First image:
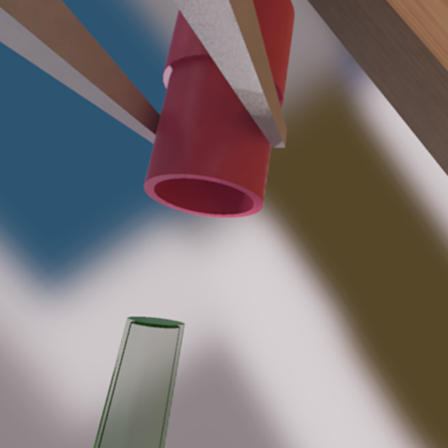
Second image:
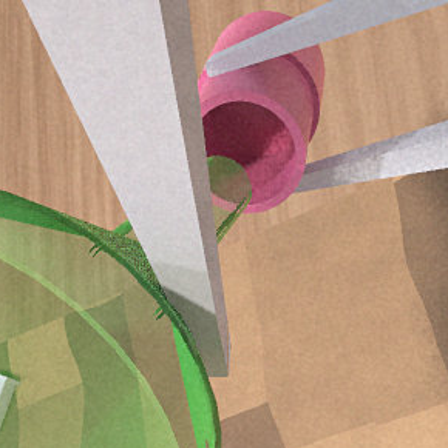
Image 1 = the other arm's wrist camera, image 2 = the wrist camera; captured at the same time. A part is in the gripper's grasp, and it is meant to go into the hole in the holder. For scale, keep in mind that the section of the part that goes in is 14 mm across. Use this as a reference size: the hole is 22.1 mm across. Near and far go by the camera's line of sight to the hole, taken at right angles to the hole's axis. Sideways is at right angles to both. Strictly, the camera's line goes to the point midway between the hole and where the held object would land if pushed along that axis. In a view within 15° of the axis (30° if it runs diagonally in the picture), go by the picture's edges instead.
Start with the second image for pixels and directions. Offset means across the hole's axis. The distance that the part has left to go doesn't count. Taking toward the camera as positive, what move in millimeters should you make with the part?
-4.7 mm

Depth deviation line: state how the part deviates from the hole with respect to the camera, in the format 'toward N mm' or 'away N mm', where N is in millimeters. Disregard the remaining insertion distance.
toward 4.7 mm

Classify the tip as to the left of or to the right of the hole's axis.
left

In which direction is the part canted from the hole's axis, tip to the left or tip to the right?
right

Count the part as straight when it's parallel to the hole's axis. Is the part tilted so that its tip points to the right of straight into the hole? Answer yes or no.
yes
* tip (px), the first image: (156, 320)
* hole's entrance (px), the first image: (205, 198)
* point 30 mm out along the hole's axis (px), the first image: (180, 332)
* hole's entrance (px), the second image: (242, 154)
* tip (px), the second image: (222, 186)
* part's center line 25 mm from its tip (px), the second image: (167, 242)
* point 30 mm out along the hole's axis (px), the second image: (224, 217)
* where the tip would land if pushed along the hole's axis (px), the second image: (240, 130)
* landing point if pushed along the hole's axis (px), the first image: (182, 195)
